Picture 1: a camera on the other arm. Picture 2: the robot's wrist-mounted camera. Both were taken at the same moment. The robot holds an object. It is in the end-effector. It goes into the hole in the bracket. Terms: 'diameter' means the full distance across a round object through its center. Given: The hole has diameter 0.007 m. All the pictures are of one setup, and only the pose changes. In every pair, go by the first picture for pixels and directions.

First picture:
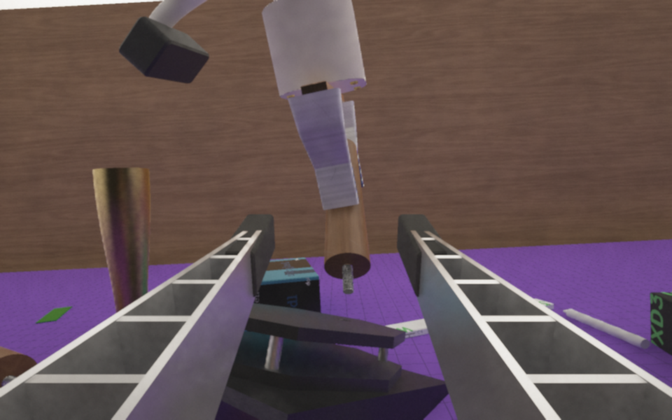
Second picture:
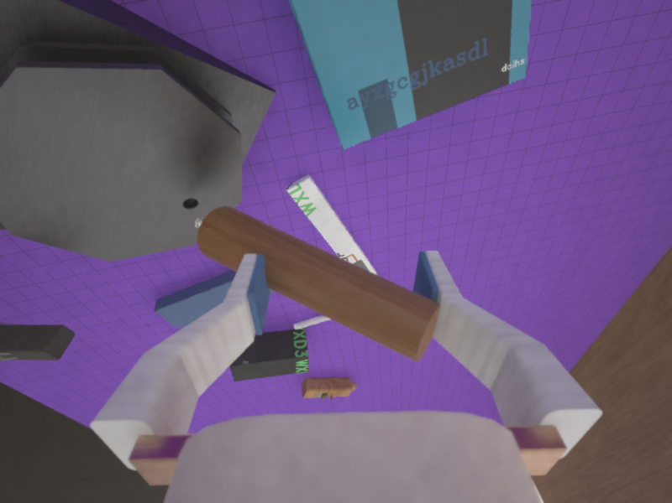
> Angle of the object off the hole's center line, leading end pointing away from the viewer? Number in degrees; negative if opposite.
-31
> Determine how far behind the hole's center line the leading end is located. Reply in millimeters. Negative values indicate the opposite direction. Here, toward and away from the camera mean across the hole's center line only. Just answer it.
1.6
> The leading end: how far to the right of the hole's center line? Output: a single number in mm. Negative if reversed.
0.2
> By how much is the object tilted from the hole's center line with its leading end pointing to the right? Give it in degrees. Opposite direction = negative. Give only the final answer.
9
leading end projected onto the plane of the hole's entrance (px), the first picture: x=344, y=319

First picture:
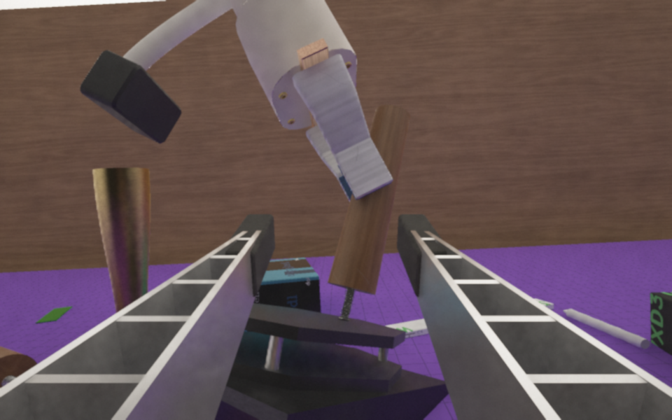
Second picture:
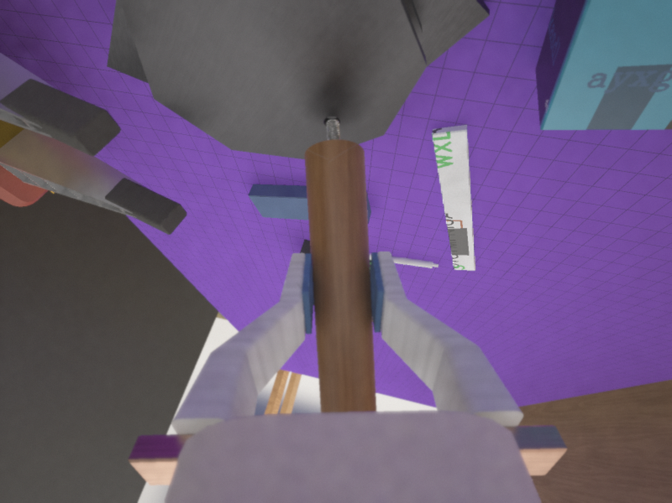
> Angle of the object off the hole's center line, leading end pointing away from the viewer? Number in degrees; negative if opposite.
-2
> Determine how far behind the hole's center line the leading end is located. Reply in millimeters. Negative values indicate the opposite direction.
0.4
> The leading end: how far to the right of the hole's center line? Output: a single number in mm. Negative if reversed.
-0.1
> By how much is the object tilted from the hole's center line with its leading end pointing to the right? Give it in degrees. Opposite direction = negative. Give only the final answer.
-5
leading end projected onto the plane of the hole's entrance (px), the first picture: x=344, y=319

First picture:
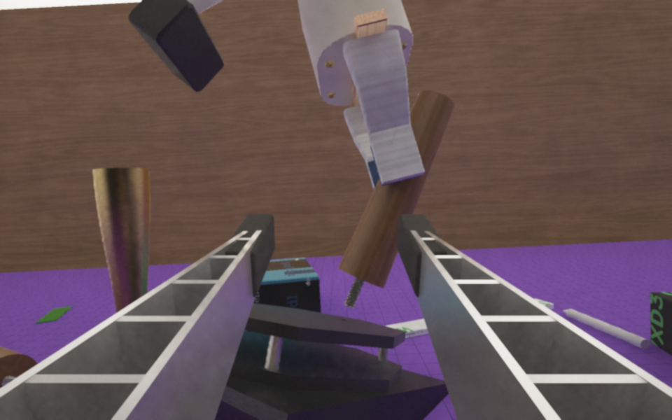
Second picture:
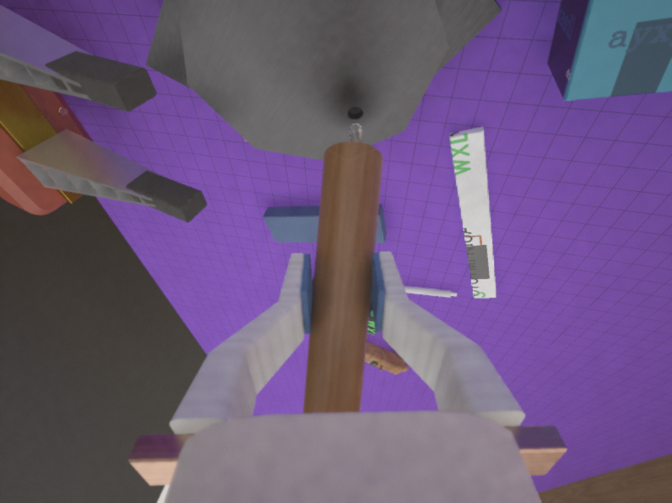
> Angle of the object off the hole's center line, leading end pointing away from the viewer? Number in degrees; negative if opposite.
6
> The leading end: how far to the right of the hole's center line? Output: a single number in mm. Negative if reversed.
1.4
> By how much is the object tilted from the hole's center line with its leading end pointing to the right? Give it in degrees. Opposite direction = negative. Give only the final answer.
-15
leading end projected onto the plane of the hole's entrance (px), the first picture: x=346, y=320

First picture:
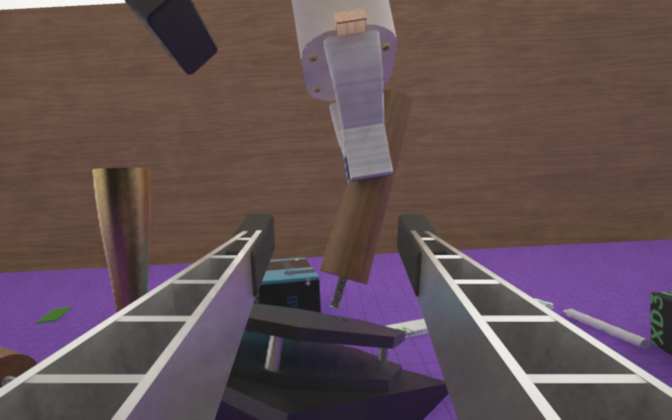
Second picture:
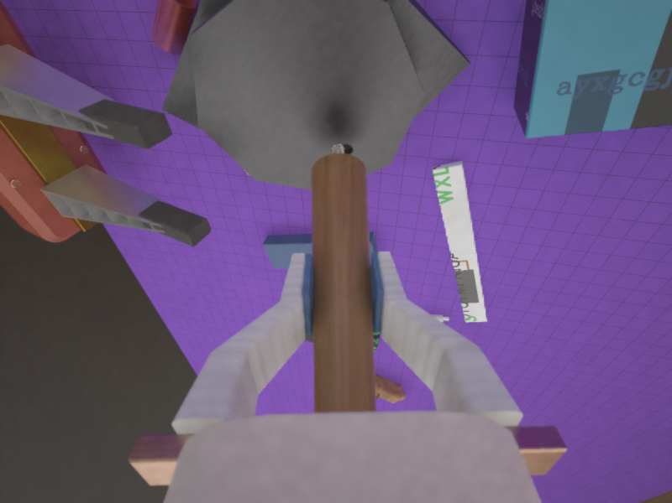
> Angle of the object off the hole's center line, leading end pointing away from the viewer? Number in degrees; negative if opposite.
0
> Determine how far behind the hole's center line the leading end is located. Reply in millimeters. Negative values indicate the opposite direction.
-4.1
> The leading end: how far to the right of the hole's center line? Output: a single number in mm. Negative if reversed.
-5.9
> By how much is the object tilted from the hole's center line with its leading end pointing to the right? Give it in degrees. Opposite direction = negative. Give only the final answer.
-8
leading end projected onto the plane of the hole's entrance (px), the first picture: x=332, y=318

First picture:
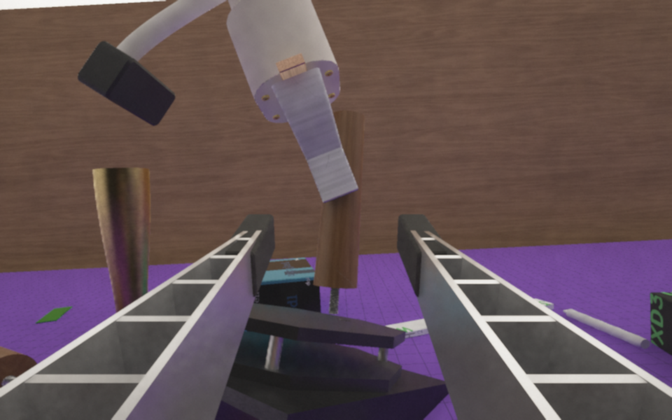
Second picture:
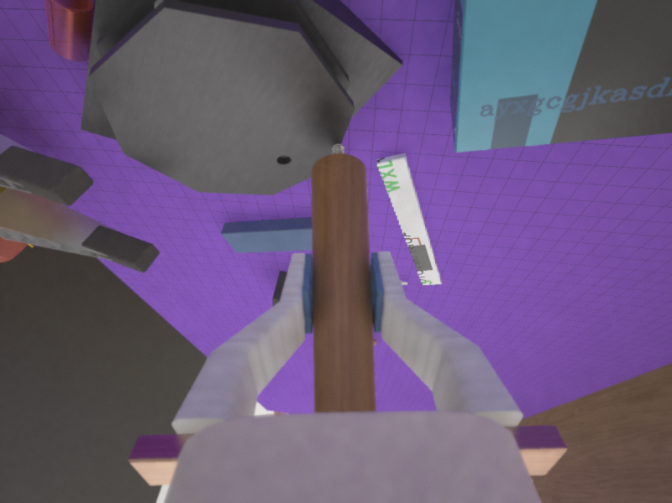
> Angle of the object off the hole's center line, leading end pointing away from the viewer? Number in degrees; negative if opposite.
6
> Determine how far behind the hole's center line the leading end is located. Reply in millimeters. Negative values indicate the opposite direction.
28.3
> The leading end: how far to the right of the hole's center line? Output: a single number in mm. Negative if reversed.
-6.6
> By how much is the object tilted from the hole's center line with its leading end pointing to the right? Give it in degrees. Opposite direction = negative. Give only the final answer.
4
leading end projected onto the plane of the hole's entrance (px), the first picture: x=333, y=315
